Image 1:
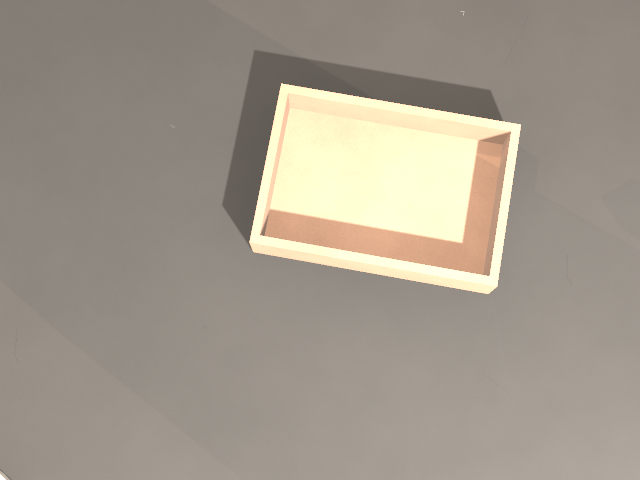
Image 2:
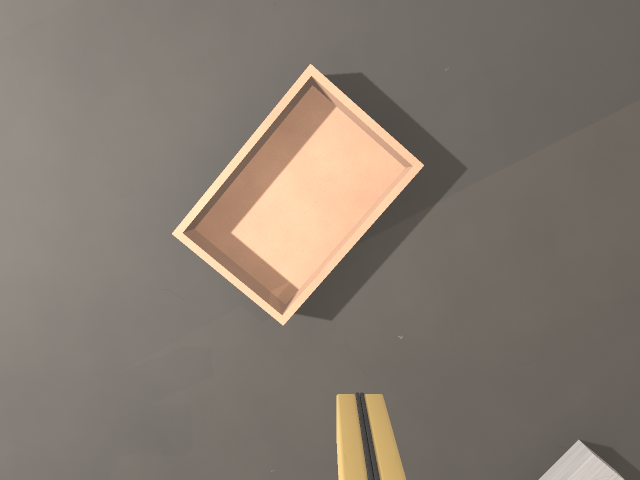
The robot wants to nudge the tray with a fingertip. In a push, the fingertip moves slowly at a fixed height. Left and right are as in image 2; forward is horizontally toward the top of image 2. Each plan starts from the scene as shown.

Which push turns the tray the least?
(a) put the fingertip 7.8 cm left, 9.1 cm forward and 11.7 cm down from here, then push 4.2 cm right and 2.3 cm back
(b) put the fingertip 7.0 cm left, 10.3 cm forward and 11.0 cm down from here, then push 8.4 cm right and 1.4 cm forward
(a)
